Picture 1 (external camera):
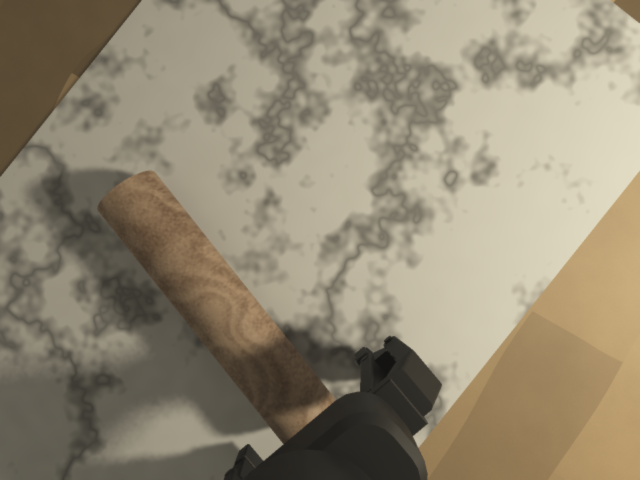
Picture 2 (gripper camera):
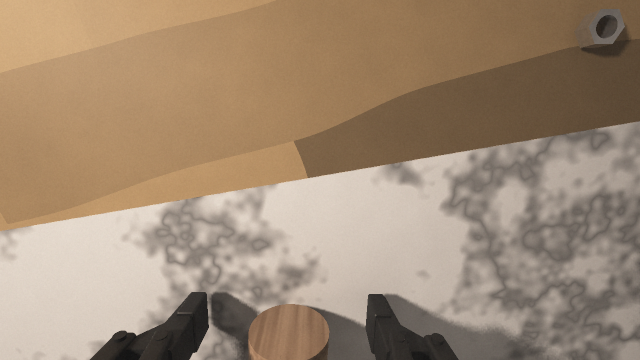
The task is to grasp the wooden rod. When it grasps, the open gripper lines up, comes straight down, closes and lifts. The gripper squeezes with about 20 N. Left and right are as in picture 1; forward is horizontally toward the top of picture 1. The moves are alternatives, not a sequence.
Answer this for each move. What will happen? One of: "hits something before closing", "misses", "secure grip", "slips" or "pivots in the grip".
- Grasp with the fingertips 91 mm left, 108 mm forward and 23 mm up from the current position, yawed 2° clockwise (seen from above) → slips
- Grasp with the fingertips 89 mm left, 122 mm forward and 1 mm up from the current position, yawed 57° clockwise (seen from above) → slips
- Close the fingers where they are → secure grip
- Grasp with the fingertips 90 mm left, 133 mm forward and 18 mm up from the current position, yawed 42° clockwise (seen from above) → slips
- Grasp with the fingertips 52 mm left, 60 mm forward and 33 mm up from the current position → misses
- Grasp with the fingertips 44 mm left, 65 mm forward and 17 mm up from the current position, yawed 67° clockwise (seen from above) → hits something before closing
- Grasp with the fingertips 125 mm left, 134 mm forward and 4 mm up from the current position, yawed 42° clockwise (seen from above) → hits something before closing
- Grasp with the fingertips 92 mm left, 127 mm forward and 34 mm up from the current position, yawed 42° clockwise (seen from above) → misses
